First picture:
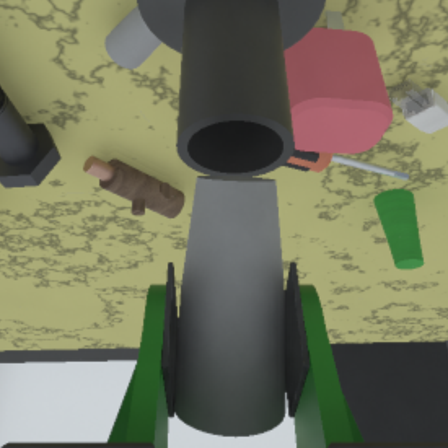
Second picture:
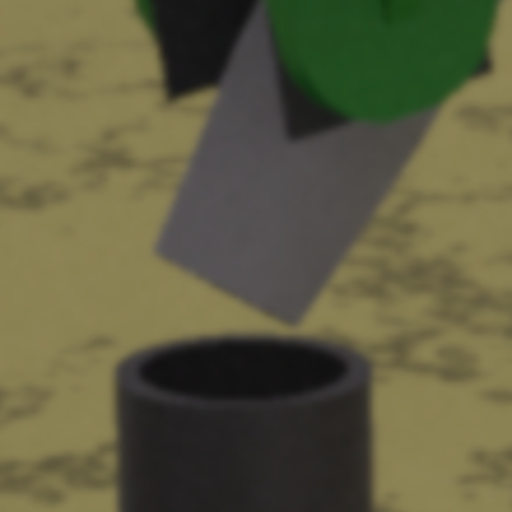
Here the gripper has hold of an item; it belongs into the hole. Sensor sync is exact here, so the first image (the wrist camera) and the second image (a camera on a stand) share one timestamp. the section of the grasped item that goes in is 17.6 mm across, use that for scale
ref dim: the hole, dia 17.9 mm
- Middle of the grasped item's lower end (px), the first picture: (236, 178)
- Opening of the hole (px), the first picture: (235, 148)
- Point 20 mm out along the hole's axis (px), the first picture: (238, 254)
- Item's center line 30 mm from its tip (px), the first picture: (230, 361)
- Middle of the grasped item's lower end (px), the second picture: (224, 290)
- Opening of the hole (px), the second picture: (243, 369)
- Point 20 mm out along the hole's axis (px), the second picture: (239, 139)
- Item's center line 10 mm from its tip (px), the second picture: (280, 185)
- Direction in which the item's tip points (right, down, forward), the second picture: [-0.47, 0.88, -0.03]
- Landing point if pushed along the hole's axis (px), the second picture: (226, 373)
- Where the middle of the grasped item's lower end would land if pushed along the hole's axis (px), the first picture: (235, 143)

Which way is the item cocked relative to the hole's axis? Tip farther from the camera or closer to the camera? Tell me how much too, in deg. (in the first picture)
Closer, 33.2 deg

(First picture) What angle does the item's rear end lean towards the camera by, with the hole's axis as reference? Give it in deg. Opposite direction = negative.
-33.2

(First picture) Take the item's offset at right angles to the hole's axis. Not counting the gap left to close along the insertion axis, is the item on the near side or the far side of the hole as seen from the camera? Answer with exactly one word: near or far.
near

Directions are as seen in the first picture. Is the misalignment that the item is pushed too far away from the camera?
No

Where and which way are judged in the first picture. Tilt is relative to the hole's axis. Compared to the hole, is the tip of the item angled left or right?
Right.

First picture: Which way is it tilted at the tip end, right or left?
right
